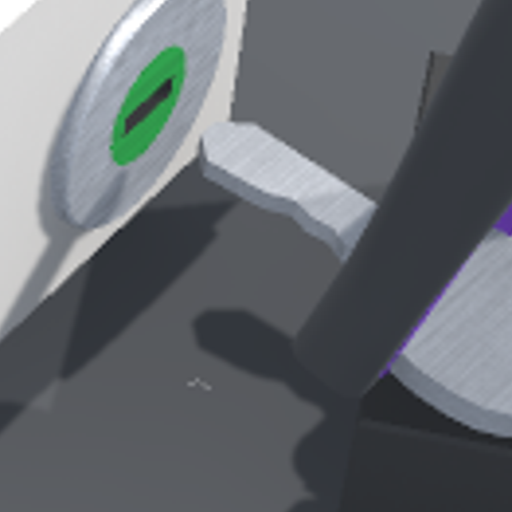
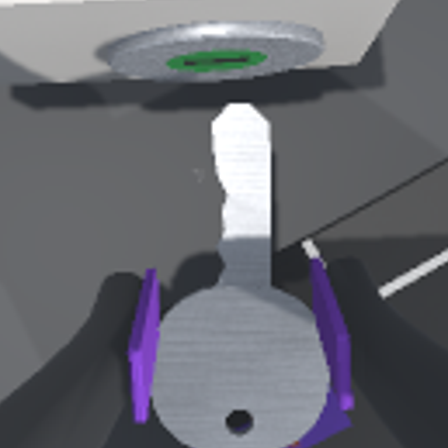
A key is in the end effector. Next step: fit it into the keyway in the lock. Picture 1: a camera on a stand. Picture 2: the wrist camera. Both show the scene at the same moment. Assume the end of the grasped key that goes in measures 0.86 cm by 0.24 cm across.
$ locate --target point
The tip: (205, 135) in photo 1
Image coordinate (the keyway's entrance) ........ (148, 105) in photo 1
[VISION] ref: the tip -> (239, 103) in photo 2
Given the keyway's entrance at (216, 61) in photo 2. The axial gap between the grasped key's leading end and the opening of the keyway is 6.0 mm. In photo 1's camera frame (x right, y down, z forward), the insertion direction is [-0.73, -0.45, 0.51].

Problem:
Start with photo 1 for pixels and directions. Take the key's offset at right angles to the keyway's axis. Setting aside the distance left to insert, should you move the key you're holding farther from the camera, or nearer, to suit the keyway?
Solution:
Nearer
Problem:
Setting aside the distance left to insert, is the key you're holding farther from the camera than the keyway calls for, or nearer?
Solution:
Farther
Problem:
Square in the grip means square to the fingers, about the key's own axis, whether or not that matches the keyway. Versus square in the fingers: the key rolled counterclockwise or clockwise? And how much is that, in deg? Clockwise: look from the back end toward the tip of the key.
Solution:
2° clockwise
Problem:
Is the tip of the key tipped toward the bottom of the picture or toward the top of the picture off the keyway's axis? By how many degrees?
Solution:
6° up
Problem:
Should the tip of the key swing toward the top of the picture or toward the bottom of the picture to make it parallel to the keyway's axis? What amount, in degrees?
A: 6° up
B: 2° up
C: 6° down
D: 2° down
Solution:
C
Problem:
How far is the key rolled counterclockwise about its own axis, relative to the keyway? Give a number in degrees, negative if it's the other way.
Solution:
-2
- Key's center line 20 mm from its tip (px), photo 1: (353, 233)
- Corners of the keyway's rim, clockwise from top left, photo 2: (183, 60), (249, 56), (248, 61), (184, 65)
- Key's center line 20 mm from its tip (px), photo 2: (239, 239)
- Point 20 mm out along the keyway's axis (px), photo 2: (225, 198)
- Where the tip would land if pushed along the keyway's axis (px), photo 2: (236, 64)
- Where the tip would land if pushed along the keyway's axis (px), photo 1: (160, 112)
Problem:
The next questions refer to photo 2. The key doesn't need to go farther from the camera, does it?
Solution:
No, it doesn't.
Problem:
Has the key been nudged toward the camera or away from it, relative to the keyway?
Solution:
Away from it
